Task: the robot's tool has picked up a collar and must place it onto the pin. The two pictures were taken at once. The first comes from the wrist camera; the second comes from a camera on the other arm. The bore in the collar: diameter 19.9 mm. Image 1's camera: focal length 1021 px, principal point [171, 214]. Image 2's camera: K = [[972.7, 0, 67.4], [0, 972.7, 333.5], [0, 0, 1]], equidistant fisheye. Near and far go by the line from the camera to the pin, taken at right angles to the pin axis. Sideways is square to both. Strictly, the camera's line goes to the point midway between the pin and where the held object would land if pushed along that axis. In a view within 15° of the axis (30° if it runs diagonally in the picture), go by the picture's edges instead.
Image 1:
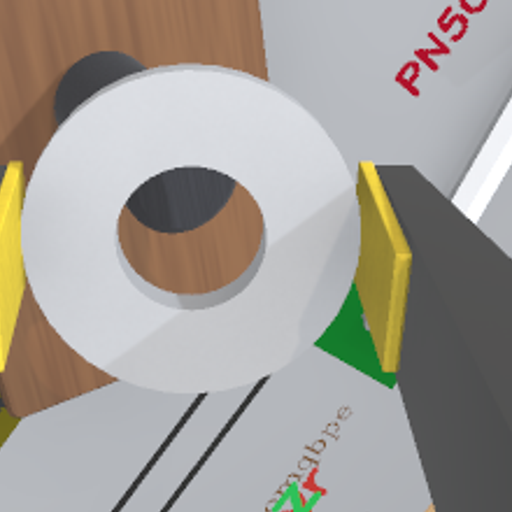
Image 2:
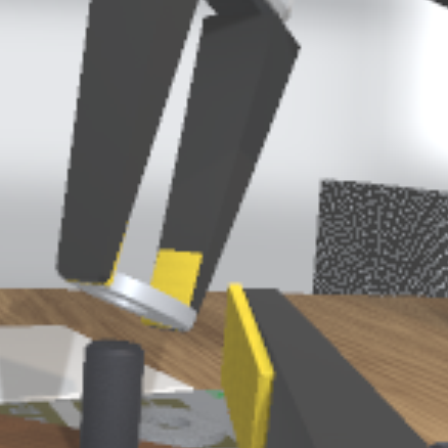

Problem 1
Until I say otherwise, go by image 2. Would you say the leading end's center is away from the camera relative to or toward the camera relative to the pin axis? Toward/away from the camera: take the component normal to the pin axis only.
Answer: Away
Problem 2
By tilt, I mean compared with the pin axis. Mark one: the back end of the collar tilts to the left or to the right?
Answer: right
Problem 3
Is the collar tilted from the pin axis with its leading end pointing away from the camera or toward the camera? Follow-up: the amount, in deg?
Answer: 14.0 degrees toward
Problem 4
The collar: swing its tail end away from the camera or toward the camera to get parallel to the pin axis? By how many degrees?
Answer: 14.0 degrees toward
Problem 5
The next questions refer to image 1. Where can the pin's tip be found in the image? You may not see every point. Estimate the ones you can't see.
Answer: [186, 180]
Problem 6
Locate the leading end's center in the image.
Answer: [190, 226]
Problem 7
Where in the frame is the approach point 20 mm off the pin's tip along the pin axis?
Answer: [247, 238]
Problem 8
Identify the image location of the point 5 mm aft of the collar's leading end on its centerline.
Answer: [190, 238]
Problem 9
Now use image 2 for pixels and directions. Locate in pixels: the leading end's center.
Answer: [123, 302]
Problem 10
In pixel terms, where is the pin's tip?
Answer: [114, 344]
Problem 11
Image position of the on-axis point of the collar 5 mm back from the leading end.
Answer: [129, 287]
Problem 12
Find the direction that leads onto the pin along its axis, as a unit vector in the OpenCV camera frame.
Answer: [-0.05, 0.98, 0.19]
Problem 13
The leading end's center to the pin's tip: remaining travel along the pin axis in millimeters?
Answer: 12.3 mm
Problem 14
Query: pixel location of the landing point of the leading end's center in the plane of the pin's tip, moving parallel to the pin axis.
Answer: [121, 341]
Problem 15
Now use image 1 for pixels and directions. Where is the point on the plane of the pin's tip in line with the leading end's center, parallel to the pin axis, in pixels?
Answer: [156, 191]
